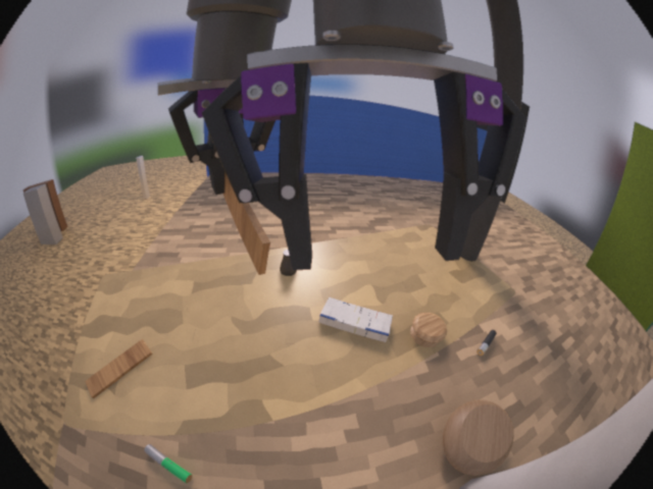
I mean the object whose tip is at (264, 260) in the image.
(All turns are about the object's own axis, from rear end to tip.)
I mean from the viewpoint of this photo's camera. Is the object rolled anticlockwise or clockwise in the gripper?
Clockwise
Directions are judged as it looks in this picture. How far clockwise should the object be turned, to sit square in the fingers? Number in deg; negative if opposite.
-5
